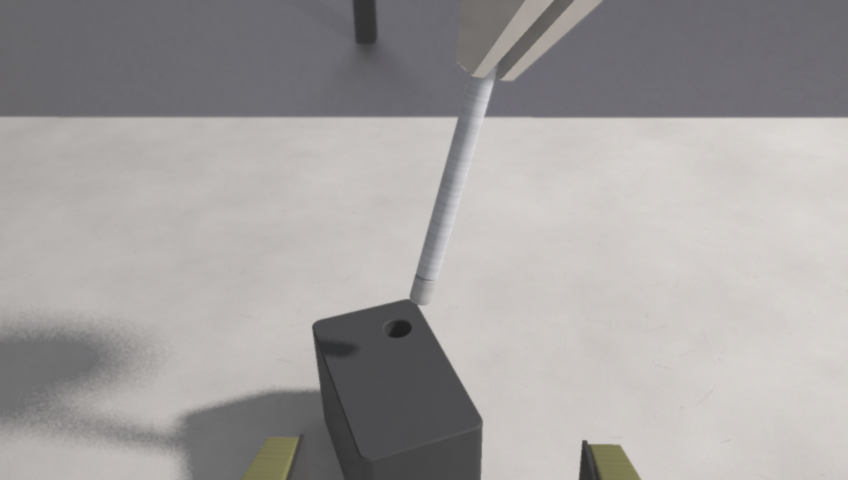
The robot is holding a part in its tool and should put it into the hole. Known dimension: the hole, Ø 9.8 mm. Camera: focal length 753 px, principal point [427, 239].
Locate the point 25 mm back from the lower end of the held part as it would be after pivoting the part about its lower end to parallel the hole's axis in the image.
[417, 238]
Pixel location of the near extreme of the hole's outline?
[397, 337]
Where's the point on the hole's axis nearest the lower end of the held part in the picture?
[394, 281]
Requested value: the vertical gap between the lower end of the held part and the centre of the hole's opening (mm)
21.0
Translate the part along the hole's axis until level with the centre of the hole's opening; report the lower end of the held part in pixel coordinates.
[420, 349]
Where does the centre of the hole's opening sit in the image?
[397, 328]
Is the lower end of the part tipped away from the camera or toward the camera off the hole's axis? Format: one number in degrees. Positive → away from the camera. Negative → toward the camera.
-12
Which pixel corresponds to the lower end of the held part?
[419, 301]
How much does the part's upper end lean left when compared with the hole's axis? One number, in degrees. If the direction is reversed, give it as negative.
-16
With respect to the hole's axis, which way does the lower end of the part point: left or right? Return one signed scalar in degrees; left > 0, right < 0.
16
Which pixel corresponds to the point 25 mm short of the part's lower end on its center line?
[438, 232]
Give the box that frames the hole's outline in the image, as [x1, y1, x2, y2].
[383, 319, 410, 337]
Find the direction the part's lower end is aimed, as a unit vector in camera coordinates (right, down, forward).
[-0.25, 0.90, 0.35]
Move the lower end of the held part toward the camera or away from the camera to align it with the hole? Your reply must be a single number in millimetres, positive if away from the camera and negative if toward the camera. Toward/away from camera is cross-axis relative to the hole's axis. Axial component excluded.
11.7
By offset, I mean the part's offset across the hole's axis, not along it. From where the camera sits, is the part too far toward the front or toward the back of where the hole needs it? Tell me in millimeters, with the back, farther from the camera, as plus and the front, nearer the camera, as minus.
-11.7 mm
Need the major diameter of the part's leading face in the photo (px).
16
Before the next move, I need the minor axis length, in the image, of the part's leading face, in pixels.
7
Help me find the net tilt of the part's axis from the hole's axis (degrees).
20
